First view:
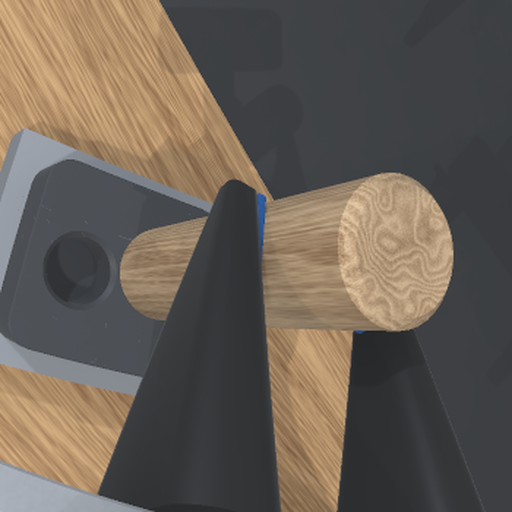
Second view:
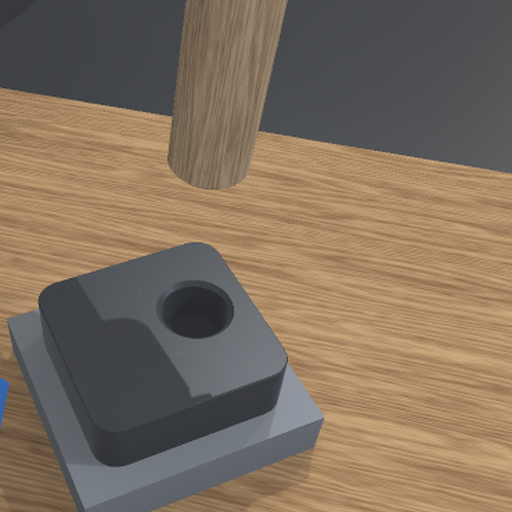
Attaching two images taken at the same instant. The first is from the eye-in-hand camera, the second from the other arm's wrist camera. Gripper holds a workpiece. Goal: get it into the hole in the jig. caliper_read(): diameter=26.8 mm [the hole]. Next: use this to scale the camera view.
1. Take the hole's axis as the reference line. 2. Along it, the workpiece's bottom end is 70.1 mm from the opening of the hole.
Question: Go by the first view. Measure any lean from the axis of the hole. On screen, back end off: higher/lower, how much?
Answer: Higher, 2°

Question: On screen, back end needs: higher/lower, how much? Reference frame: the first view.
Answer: Lower, 2°

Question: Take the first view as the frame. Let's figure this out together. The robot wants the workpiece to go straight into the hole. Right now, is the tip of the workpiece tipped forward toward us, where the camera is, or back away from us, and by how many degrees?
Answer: Back away from us, 3 degrees.

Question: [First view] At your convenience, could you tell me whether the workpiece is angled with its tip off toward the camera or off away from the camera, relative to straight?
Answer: Away
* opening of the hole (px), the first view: (80, 270)
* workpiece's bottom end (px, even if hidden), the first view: (160, 274)
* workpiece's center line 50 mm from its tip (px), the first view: (251, 267)
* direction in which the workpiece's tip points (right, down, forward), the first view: [-0.60, 0.24, 0.76]
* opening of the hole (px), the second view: (195, 308)
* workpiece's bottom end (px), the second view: (207, 166)
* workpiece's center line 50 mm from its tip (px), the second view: (232, 20)
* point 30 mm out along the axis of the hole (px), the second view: (199, 254)
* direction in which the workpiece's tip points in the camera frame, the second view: [-0.07, 0.62, 0.78]
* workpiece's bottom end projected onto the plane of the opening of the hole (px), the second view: (195, 308)
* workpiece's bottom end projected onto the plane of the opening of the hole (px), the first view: (80, 270)
